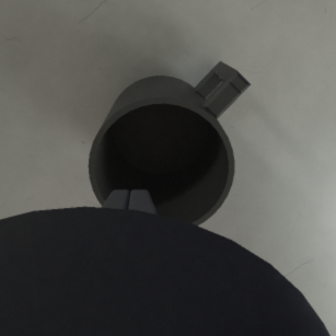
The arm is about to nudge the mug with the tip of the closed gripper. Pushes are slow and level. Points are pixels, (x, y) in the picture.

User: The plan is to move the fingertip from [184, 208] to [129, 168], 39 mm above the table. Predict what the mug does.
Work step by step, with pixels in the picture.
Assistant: In the picture, it goes mostly left.
The center of mass is at [166, 136].
The push's line passes below the center of mass.
Pushing left, below the center of mass, turns it clockwise.
Answer: It slides, and turns clockwise by about 35° (seen from above).
